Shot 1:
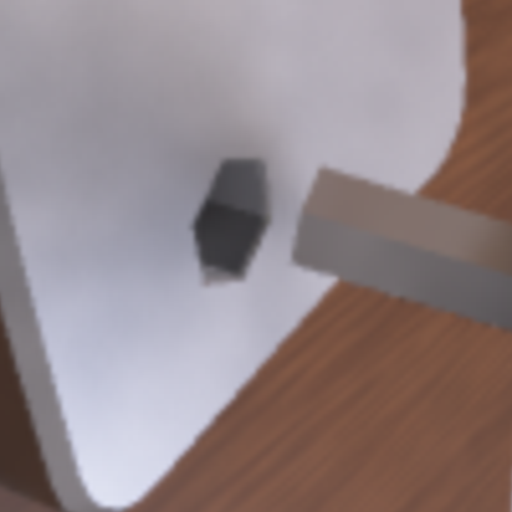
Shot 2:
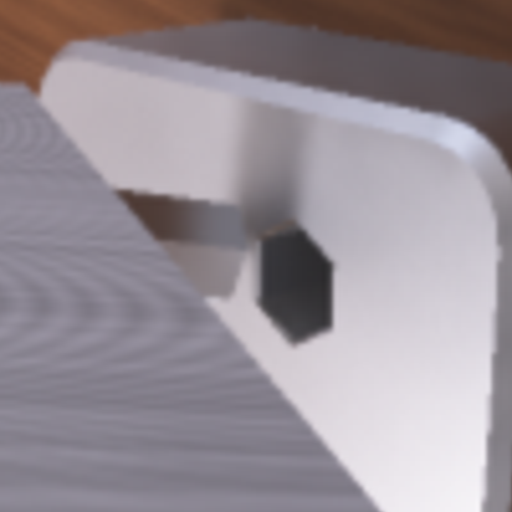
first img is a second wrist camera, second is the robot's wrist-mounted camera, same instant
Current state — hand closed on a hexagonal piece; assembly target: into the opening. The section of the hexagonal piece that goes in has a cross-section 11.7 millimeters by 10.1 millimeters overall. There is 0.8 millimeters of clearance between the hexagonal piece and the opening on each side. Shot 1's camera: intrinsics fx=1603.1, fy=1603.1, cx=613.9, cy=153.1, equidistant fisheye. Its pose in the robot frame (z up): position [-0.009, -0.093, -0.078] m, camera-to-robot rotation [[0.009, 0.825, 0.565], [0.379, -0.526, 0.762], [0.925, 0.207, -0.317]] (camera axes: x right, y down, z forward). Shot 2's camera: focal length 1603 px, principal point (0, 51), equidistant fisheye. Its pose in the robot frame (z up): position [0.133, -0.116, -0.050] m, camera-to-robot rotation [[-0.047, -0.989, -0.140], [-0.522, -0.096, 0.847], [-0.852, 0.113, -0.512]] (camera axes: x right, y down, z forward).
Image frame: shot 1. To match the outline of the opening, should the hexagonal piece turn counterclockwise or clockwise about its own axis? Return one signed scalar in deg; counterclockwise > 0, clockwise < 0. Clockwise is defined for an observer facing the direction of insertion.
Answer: 14
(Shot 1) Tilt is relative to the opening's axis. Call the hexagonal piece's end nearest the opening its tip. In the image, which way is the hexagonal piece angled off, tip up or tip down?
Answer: Tip up
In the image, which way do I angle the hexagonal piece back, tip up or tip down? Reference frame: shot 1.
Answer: Tip down
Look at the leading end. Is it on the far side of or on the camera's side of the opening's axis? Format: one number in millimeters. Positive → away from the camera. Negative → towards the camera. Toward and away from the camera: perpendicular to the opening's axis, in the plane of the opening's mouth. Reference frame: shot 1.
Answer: 7
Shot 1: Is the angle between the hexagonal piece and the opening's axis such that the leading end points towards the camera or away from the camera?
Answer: Towards
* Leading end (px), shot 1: (309, 217)
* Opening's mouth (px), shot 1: (233, 221)
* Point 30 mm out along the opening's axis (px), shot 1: (507, 294)
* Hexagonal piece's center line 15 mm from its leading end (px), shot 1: (450, 260)
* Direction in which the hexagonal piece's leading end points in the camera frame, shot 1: [-0.96, -0.29, 0.00]
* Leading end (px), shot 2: (221, 253)
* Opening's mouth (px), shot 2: (292, 283)
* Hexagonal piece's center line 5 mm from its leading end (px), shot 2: (180, 248)
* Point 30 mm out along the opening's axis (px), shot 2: (59, 343)
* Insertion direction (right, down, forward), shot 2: [0.85, -0.11, 0.51]
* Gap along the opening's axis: 4 mm
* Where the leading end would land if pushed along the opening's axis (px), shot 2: (252, 245)
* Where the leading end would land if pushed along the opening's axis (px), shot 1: (273, 207)
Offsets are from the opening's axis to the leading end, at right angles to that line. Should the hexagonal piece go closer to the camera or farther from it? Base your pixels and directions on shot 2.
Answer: Closer
